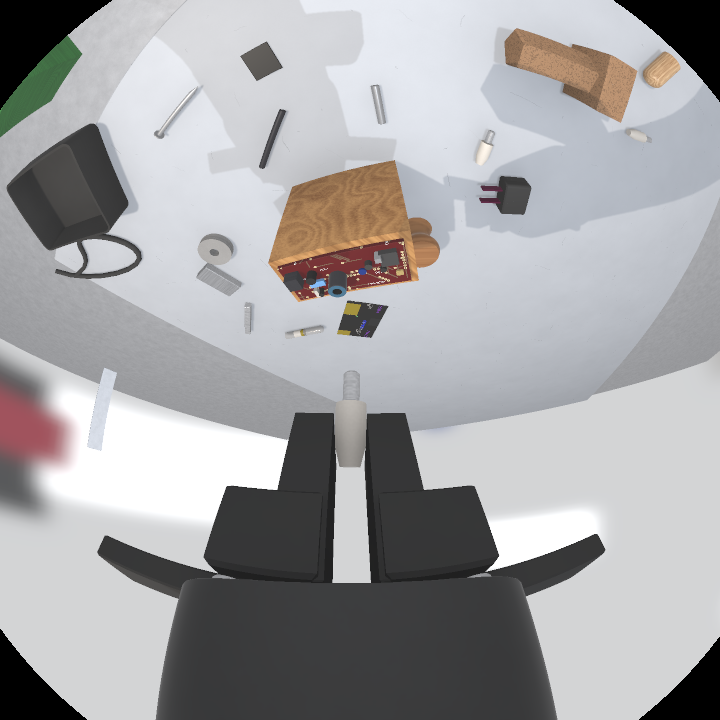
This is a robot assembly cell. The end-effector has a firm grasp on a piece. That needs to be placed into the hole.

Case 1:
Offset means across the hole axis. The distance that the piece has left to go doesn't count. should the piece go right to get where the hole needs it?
no
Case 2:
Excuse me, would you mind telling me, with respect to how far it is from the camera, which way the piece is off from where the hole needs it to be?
Too near the camera
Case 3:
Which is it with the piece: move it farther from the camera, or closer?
Move it farther from the camera, 43.4 mm.
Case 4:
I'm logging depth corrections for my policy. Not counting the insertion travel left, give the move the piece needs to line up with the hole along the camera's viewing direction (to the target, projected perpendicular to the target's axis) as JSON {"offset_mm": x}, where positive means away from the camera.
{"offset_mm": 43.4}
